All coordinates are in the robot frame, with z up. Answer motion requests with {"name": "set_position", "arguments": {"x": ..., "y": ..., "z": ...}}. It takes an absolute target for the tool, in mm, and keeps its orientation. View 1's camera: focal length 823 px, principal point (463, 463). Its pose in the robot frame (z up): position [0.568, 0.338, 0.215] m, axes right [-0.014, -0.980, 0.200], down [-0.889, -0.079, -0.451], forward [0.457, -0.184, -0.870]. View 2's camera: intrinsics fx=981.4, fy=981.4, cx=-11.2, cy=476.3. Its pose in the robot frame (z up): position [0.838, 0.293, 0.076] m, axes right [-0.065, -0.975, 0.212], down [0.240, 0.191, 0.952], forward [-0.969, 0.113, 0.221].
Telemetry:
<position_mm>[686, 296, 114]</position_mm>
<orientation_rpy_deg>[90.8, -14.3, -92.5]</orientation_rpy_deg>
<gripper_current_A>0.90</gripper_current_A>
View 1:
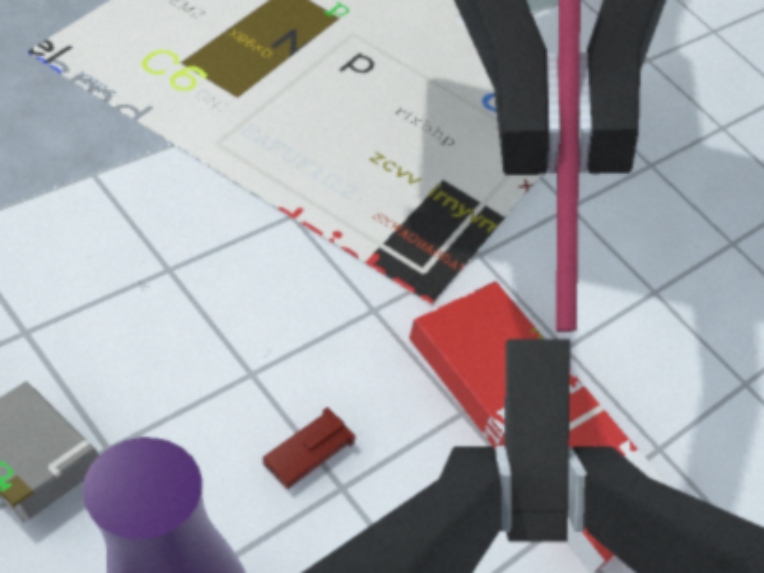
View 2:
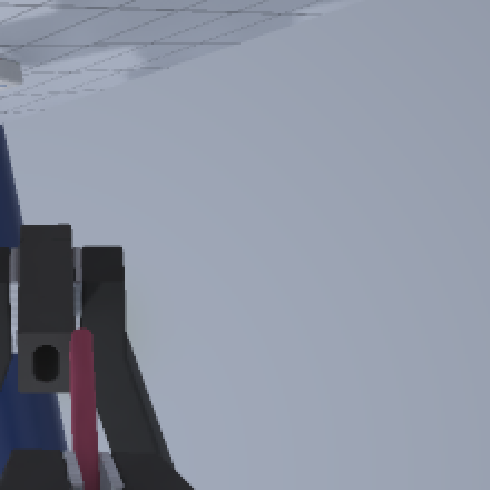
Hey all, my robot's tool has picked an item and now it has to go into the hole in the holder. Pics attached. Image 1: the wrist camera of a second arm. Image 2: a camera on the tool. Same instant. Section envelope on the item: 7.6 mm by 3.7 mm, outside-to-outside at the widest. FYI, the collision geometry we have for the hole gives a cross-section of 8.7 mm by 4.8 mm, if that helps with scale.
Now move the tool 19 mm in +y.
{"name": "set_position", "arguments": {"x": 686, "y": 315, "z": 114}}
